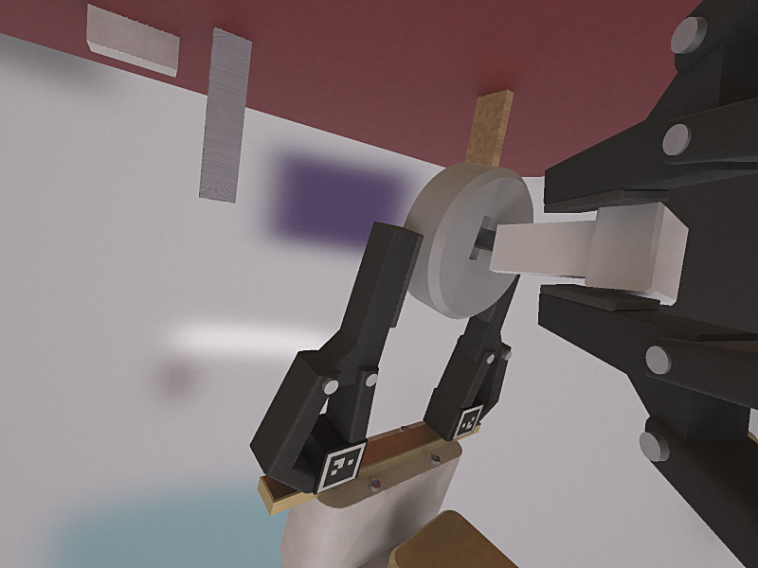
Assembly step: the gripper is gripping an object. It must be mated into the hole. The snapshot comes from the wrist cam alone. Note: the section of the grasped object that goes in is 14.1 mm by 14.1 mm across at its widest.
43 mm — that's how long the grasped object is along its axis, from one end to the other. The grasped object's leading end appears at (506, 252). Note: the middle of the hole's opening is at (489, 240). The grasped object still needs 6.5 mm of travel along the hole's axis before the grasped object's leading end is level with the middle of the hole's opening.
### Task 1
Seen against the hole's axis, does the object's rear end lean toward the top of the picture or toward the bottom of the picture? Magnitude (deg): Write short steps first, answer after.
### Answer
Tip at (506, 252)
30 mm back along its center line: (610, 255)
If it were straight, that would be at (604, 288)
The difference has a component of 33.1 px toward the top of the picture
At about 4.04 px/mm, that's 33.1 / 4.04 = 8.2 mm
Its rear end leans asin(8.2 / 30) = 16° that way, so its tip points toward the bottom of the picture
=> Up, 16°
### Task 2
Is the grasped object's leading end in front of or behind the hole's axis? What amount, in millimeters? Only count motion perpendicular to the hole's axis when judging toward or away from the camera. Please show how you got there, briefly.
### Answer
Tip at (506, 252), hole at (489, 240)
Gap along the axis ≈ 6.5 mm
Pushed straight in, it lands at (489, 246)
Its miss has a component of 3.2 px away from the viewer
Scale that way ≈ 1.69 px/mm
Offset = 3.2 / 1.69 = 1.9 mm
=> Behind, 1.9 mm
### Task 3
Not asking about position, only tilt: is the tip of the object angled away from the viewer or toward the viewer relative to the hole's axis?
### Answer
Away
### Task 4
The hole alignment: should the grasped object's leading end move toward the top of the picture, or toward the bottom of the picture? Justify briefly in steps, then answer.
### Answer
Tip at (506, 252), hole at (489, 240)
Gap along the axis ≈ 6.5 mm
Pushed straight in, it lands at (489, 246)
Its miss has a component of 5.7 px toward the bottom of the picture
Scale that way ≈ 3.12 px/mm
Offset = 5.7 / 3.12 = 1.8 mm
=> Up
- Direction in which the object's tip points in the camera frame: [-0.59, -0.09, 0.80]
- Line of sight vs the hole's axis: 57°
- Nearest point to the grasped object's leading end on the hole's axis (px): (506, 246)
